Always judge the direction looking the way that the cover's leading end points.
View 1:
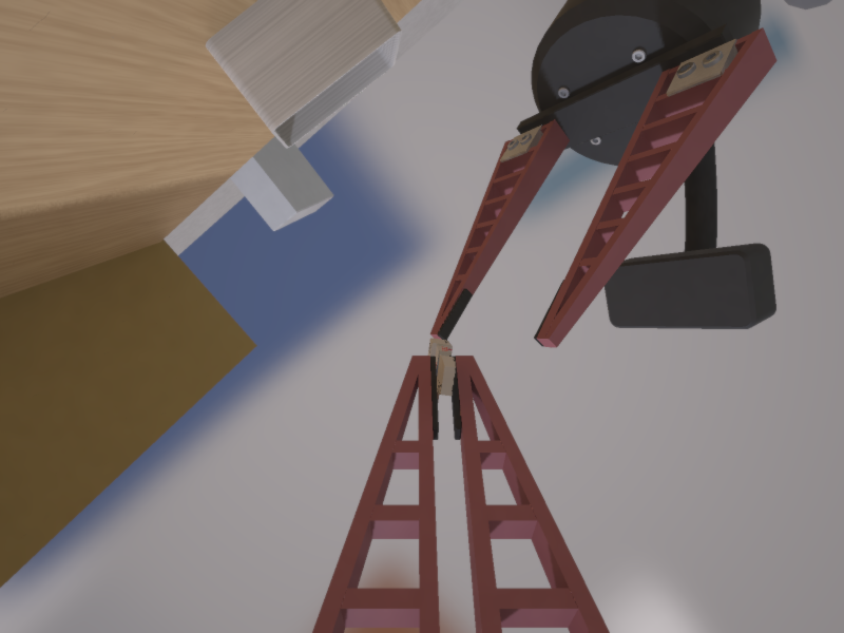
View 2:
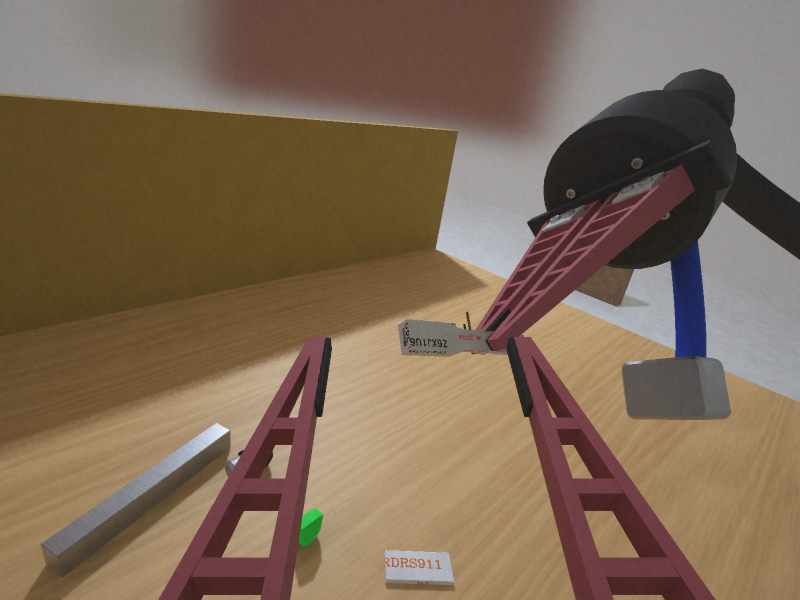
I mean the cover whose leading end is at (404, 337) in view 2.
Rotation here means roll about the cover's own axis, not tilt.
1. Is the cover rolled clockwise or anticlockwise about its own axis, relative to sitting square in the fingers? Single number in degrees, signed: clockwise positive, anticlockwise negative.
+8
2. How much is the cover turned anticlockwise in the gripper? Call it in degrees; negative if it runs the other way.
-8
